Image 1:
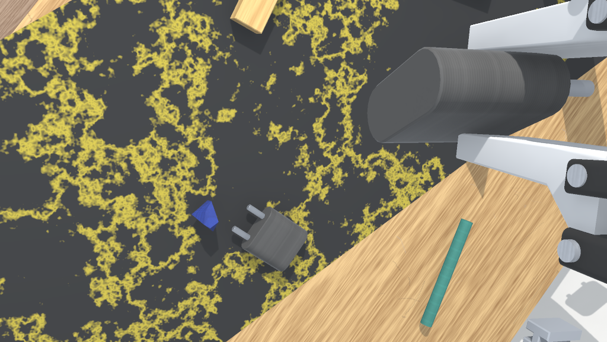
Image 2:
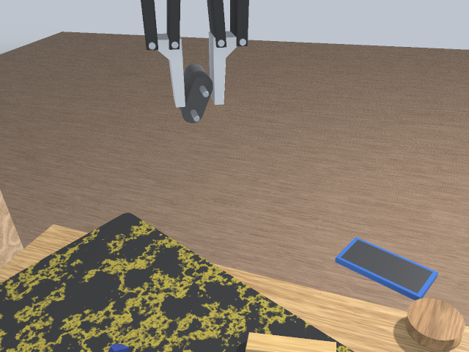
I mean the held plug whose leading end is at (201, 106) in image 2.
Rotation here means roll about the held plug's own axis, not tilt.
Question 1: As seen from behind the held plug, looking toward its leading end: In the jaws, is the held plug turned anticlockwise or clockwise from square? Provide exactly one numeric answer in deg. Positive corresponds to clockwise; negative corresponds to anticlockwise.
-22.5
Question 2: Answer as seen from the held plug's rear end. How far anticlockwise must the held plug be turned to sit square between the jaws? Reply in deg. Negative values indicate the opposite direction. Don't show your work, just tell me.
-22.5
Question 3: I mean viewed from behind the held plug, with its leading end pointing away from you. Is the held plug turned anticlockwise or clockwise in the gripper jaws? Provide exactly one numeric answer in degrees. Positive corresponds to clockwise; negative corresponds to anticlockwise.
-22.5
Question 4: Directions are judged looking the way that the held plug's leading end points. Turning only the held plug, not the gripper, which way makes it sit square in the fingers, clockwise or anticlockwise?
Clockwise
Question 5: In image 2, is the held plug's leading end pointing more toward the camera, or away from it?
Toward
